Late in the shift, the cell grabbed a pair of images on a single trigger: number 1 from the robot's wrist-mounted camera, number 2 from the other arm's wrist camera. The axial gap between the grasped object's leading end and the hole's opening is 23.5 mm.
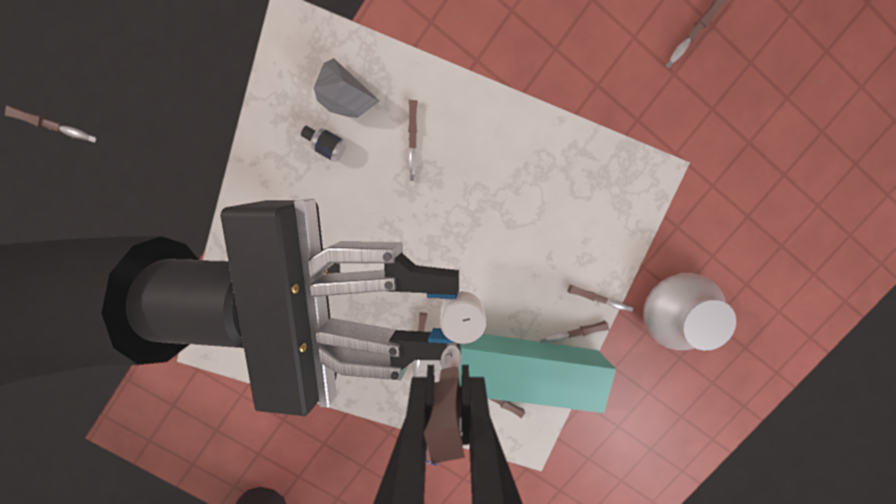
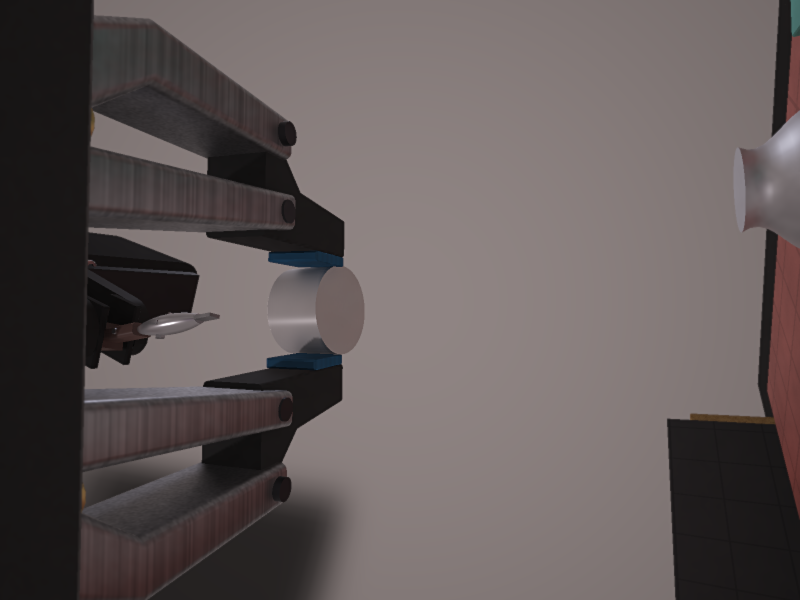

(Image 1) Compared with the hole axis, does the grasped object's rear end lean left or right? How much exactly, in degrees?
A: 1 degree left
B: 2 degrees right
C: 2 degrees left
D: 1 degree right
C
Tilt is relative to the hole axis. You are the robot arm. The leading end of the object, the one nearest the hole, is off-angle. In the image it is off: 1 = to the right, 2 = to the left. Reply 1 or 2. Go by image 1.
1
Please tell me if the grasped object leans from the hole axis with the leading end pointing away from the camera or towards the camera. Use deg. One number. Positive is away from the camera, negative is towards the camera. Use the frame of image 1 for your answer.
7
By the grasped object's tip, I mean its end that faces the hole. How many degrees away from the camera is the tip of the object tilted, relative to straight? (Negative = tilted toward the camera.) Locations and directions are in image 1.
7°
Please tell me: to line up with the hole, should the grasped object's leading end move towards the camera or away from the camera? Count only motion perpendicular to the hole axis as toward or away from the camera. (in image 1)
towards
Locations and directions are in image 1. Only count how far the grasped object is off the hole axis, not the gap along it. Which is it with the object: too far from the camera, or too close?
Too far from the camera, 0.7 mm.
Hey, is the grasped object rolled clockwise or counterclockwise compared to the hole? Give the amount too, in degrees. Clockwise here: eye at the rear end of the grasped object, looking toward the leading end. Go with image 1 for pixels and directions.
0 degrees
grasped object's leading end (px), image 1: (452, 343)
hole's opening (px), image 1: (466, 319)
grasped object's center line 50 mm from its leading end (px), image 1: (447, 400)
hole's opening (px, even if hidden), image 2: (297, 317)
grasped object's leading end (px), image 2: (214, 315)
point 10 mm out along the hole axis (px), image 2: (269, 318)
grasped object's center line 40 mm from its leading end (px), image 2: (121, 334)
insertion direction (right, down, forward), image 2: [0.89, -0.04, -0.45]
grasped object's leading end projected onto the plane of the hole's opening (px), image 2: (279, 313)
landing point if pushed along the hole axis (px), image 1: (451, 322)
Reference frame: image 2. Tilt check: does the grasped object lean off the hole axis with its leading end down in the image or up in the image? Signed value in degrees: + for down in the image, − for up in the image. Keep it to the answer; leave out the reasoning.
-7
